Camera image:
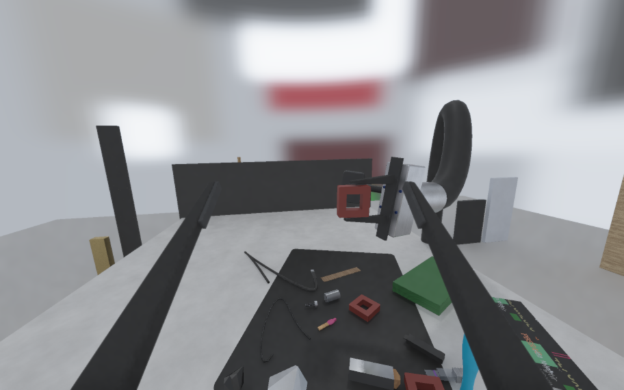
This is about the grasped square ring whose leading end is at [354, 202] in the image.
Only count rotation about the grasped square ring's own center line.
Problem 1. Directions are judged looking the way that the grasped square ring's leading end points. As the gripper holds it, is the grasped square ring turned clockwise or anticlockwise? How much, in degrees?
7° clockwise
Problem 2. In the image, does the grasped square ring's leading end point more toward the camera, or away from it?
toward
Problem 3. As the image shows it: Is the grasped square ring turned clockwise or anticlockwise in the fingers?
anticlockwise
